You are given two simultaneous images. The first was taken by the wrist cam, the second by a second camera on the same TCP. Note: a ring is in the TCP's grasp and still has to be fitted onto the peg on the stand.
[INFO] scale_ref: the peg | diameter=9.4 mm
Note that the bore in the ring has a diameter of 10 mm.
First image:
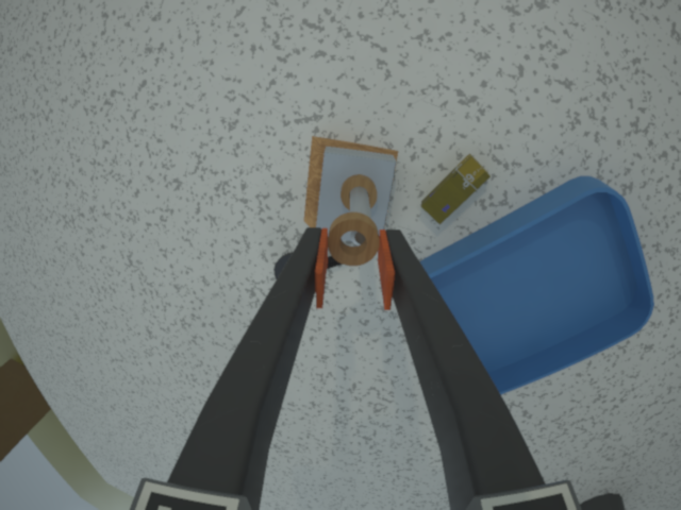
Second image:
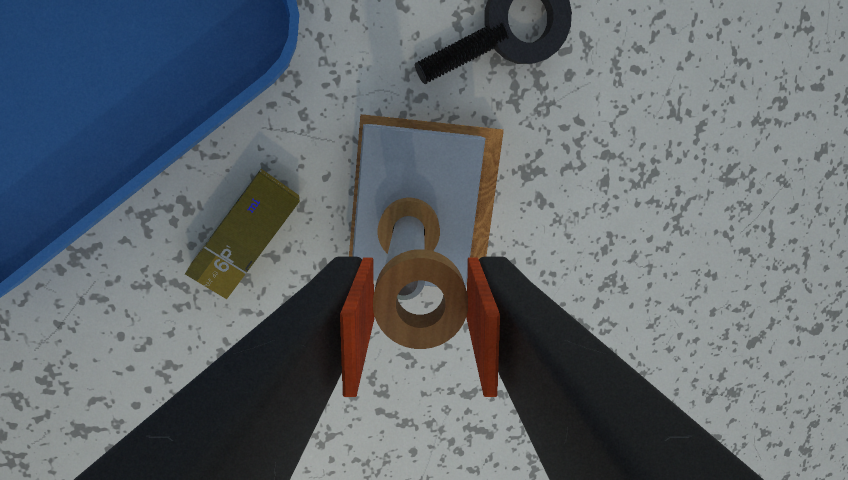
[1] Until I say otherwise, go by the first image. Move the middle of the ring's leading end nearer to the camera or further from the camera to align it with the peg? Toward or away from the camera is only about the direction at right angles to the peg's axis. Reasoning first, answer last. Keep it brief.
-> The first image: leading end at (353, 234), peg at (362, 237)
The second image: leading end at (420, 292), peg at (403, 281)
Let g be the gap along the axis, d the offset away from the first image's camera, and s the offset to the right in the first image
s ≈ -3.4 mm
In the first image it looks -1.2 mm out along the axis: 0.42 g + 0.91 d + 0.03 s = -1.2
In the second image it looks 1.9 mm out along the axis: 0.29 g - 0.94 d + 0.19 s = 1.9
Solving: g = 2.0 mm, d = -2.1 mm
Final answer: Further
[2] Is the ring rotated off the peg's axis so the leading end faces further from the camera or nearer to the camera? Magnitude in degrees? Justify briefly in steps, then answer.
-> Leading end at (353, 234)
10 mm back along its center line: (353, 246)
If it were straight, that would be at (353, 246)
The difference has a component of 0.1 px nearer to the camera
At about 2.5 px/mm, that's 0.1 / 2.5 = 0.0 mm
Its tail end leans asin(0.0 / 10) = 0° that way
Final answer: 0 deg
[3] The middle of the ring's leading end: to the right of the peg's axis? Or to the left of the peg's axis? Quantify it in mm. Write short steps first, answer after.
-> Leading end at (353, 234), peg at (362, 237)
Gap along the axis ≈ 1.9 mm
Pushed straight on, it lands at (353, 232)
Its miss has a component of 8.8 px to the left
Scale that way ≈ 2.57 px/mm
Offset = 8.8 / 2.57 = 3.4 mm
Final answer: 3.4 mm left
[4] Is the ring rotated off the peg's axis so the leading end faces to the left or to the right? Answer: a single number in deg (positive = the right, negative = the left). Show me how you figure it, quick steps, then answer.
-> Leading end at (353, 234)
10 mm back along its center line: (353, 246)
If it were straight, that would be at (353, 246)
The difference has a component of 0.6 px to the left
At about 2.78 px/mm, that's 0.6 / 2.78 = 0.2 mm
Its tail end leans asin(0.2 / 10) = 1° that way, so its leading end points to the right
Final answer: 1
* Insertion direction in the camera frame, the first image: [0.02, -0.46, 0.89]
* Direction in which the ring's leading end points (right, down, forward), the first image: [0.04, -0.46, 0.89]
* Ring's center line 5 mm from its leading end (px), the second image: (420, 300)
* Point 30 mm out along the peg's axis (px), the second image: (397, 336)
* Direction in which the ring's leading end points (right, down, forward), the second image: [-0.02, -0.22, 0.98]
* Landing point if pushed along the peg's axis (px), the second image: (420, 289)
